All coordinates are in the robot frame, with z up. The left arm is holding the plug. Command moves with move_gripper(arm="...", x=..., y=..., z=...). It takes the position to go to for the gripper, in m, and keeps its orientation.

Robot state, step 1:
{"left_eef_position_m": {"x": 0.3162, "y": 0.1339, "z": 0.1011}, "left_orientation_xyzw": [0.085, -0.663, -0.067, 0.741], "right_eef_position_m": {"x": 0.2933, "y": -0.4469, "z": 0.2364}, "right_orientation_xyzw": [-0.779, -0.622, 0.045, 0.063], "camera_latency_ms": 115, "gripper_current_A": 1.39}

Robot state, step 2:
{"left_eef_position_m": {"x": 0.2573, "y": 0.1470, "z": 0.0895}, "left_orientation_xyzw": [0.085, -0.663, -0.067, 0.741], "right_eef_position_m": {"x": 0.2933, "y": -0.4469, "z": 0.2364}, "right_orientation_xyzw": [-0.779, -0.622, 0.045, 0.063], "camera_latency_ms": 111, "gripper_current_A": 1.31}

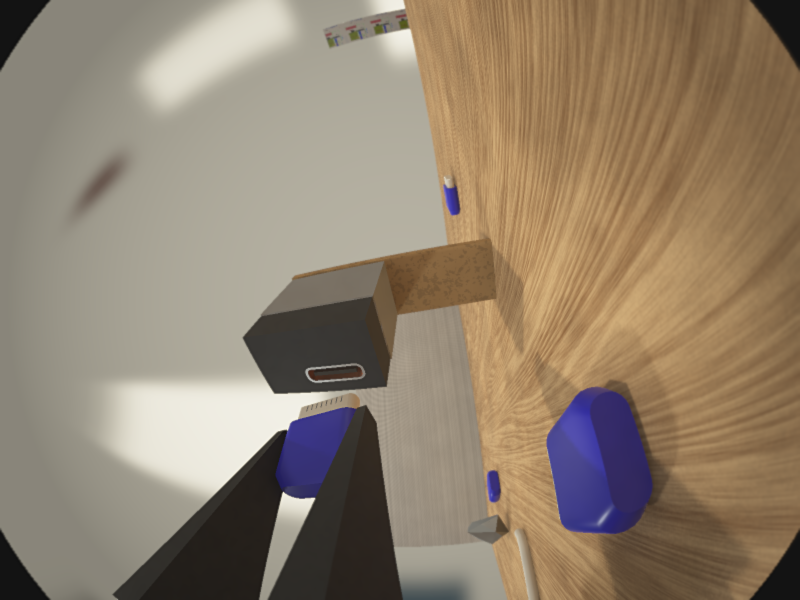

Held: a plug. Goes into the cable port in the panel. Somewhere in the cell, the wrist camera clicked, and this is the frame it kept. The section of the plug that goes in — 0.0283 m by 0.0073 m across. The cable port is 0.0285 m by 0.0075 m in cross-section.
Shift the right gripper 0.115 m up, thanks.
move_gripper(arm="right", x=0.2933, y=-0.4469, z=0.3514)
